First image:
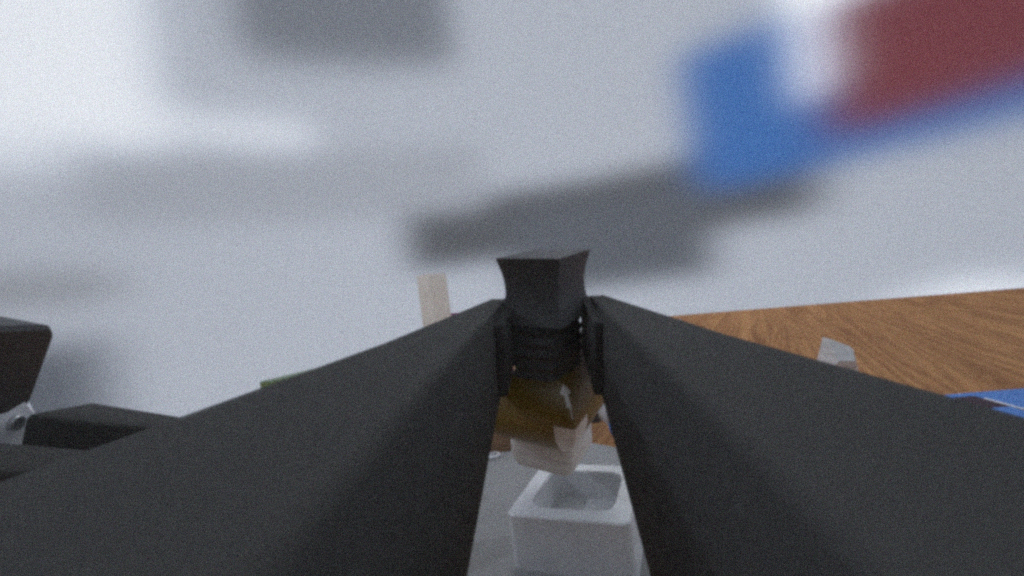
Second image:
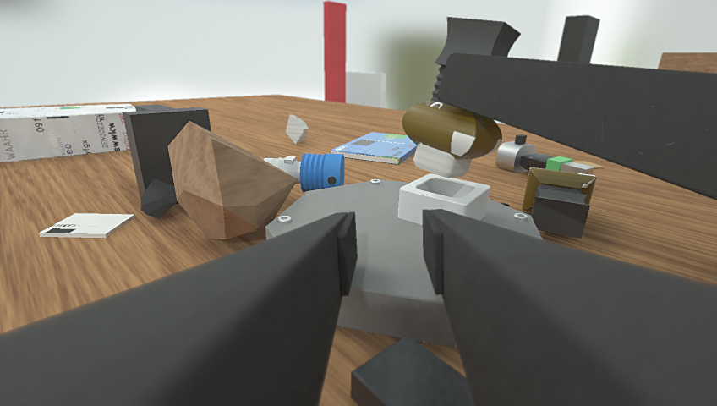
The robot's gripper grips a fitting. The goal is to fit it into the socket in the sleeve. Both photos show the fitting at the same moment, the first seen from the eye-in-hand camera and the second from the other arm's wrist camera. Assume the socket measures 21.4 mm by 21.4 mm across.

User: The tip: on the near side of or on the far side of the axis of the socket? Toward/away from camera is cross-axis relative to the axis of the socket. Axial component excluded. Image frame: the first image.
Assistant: far side
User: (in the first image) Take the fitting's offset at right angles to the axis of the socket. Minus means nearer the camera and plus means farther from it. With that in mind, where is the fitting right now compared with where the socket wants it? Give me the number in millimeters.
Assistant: +3.1 mm
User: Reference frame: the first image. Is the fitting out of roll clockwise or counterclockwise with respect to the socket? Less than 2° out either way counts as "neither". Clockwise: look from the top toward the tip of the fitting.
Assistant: clockwise
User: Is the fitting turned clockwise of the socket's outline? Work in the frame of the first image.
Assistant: Yes.
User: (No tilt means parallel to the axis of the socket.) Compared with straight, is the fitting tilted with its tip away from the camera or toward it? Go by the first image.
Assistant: It's tilted with its tip away from the camera.
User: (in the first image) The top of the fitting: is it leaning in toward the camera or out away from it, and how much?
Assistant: In toward the camera, 10 degrees
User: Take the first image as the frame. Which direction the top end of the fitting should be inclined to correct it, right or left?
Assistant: It should be inclined to the left.
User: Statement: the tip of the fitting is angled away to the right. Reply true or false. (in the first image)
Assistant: false
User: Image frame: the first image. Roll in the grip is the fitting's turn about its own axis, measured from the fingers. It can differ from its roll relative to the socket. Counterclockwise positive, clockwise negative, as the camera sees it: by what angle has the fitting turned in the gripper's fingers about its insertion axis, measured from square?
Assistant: -24°
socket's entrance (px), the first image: (578, 488)
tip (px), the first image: (552, 454)
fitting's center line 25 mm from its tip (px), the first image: (549, 371)
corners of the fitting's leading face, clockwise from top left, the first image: (538, 435), (589, 446), (570, 478), (514, 463)
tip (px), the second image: (439, 170)
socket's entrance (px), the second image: (445, 186)
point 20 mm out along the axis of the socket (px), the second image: (450, 142)
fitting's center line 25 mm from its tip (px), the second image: (457, 112)
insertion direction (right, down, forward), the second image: [-0.02, 0.93, 0.36]
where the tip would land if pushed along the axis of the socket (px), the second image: (437, 190)
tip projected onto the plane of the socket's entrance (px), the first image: (556, 485)
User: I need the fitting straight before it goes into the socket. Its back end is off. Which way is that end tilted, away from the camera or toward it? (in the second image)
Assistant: Away from the camera.
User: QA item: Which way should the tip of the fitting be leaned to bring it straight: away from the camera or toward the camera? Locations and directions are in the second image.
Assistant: The tip should be leaned 4° away from the camera.
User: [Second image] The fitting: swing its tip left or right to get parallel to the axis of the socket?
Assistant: right
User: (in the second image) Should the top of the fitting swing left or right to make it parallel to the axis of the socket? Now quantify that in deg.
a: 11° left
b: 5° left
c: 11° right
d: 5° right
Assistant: a
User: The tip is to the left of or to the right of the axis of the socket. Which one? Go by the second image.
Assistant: left
